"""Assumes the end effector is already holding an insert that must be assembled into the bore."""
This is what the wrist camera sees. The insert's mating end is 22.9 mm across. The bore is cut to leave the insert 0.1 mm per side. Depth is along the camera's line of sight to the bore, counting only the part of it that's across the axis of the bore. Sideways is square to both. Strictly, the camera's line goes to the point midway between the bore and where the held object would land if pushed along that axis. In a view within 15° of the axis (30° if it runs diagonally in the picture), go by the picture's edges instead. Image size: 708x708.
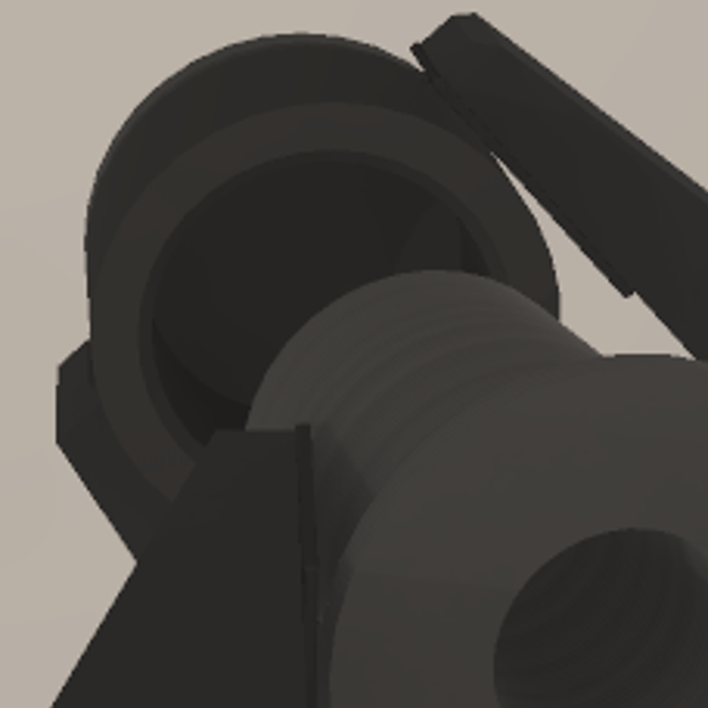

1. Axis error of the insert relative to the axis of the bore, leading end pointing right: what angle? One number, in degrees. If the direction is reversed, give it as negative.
-10
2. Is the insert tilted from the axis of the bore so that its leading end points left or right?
left
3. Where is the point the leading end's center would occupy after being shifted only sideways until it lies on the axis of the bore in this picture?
(349, 402)
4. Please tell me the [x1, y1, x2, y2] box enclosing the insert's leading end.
[242, 271, 593, 617]
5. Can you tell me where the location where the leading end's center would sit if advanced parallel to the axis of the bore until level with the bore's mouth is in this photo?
(391, 376)
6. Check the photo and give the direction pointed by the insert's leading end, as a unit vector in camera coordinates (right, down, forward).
[-0.22, -0.30, 0.93]
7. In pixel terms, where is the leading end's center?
(419, 447)
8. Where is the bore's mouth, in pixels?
(326, 333)
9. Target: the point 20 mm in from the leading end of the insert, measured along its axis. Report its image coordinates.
(534, 566)
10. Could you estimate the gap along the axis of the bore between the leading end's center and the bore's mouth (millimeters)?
14
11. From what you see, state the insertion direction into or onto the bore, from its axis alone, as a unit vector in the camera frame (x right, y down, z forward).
[-0.04, -0.31, 0.95]
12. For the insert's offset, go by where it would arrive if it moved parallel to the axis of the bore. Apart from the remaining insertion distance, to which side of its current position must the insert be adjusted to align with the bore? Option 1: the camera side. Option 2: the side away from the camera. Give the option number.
1
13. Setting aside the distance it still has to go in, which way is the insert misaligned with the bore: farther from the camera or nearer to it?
Farther
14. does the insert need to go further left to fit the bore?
yes
